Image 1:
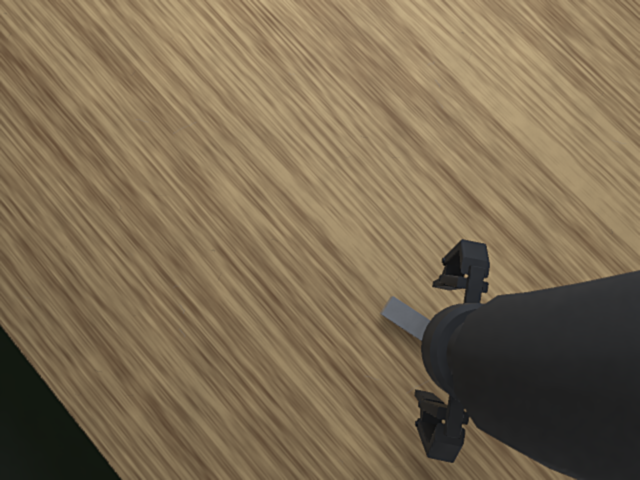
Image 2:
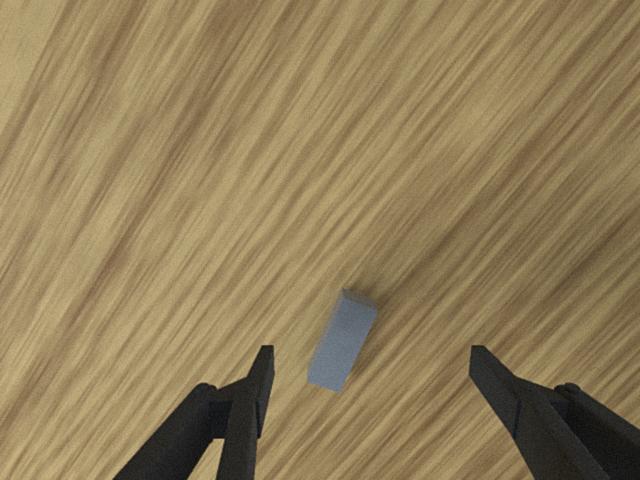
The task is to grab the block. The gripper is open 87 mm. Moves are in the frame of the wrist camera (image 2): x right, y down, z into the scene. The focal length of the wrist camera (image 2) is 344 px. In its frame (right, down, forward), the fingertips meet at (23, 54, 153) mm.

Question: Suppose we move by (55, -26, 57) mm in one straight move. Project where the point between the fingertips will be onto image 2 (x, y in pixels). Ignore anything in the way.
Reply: (447, 285)

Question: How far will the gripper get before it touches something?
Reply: About 46 mm

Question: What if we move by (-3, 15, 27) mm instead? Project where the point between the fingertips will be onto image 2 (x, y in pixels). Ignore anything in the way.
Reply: (357, 370)

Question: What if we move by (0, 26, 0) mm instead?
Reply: (370, 419)

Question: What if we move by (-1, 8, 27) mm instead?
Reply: (362, 358)

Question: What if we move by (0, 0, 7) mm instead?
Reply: (369, 355)

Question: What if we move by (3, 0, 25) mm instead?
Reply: (371, 343)

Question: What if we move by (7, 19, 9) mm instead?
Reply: (384, 393)

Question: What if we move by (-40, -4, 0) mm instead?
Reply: (282, 350)
